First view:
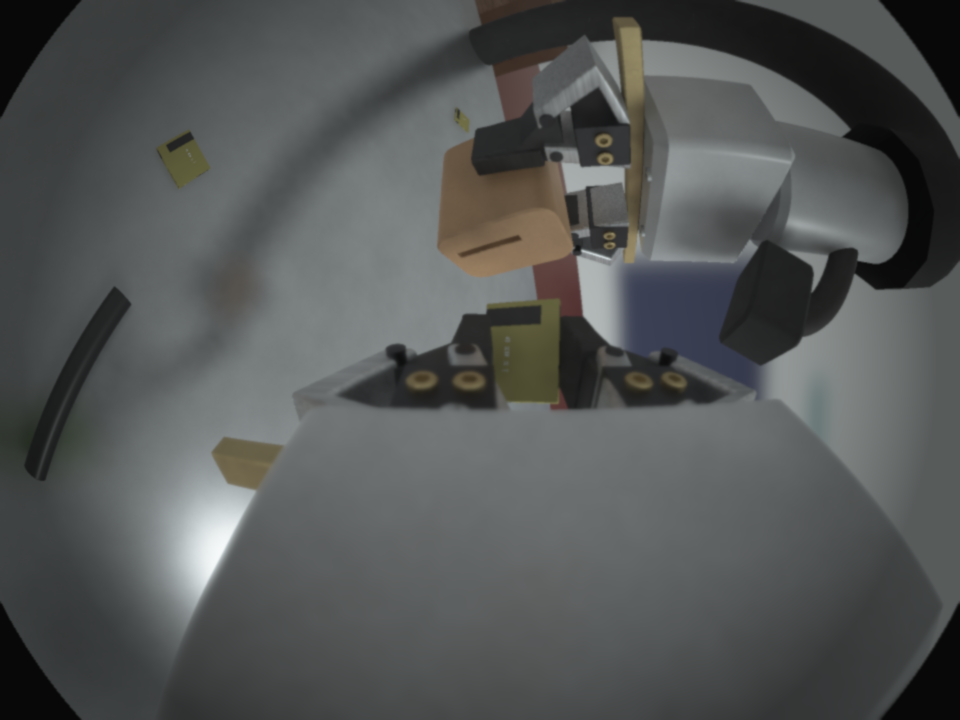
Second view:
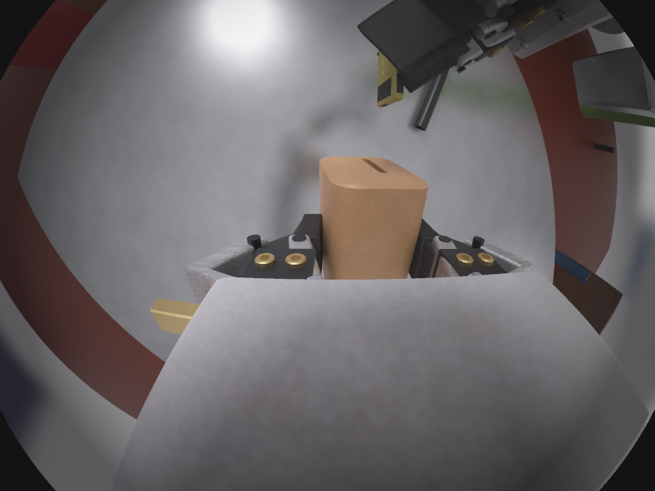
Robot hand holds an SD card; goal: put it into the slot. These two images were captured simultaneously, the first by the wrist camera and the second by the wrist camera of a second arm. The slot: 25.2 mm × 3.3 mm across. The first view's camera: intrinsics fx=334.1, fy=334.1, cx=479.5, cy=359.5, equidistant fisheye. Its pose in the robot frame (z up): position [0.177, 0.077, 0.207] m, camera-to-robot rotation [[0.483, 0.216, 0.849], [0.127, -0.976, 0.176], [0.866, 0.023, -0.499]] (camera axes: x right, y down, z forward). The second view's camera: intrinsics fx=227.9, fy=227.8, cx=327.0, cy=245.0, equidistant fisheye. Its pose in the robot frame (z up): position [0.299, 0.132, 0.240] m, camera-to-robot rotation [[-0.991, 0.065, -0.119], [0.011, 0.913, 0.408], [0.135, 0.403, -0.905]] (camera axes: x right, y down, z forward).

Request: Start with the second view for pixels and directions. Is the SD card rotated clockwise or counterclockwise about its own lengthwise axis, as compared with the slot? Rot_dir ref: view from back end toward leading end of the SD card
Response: Clockwise

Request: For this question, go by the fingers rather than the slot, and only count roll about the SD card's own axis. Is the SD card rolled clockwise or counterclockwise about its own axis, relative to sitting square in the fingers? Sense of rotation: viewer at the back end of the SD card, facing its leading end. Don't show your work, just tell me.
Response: Counterclockwise

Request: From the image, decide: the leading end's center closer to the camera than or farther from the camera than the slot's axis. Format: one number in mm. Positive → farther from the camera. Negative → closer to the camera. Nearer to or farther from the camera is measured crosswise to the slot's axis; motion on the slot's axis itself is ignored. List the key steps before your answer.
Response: The second view: leading end at [388, 103], slot at [373, 164]
The first view: leading end at [522, 302], slot at [488, 247]
Let g be the gap along the axis, d the offset away from the second view's camera, and s the offset to the right in the second view
s ≈ 4.0 mm
In the second view it looks 21.8 mm out along the axis: 0.98 g + 0.21 d = 21.8
In the first view it looks 10.7 mm across the axis (right is positive): -0.99 d - 0.11 s = 10.7
Solving: g = 24.7 mm, d = -11.3 mm
So: -11.3

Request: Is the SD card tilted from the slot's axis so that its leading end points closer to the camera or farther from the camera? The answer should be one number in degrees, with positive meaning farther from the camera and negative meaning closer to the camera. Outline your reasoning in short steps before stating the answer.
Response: If it were straight, the SD card would be seen about 94° from end-on
It's seen about 99° from end-on
Its back end leans 99 - 94 = 5° farther from the camera, so its leading end points closer to the camera
So: -5
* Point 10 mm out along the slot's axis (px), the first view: [488, 270]
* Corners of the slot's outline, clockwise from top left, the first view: [456, 254], [518, 235], [521, 240], [461, 258]
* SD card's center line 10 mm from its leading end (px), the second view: [389, 76]
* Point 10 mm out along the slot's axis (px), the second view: [375, 140]
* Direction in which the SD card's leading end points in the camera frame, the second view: [-0.01, 0.88, 0.47]
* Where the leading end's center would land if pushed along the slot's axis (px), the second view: [383, 172]
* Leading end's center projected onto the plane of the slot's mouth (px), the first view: [518, 238]

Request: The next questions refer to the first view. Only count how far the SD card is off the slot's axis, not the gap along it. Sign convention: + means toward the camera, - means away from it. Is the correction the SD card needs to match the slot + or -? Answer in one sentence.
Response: The correction is -.
